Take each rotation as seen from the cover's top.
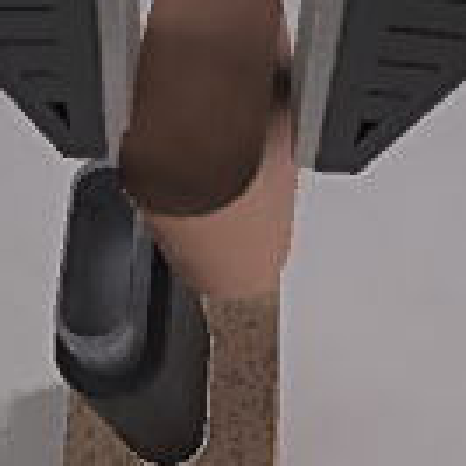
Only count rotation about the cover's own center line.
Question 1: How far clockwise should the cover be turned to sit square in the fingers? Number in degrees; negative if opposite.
-5
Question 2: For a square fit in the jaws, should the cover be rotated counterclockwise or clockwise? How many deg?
counterclockwise, 5°
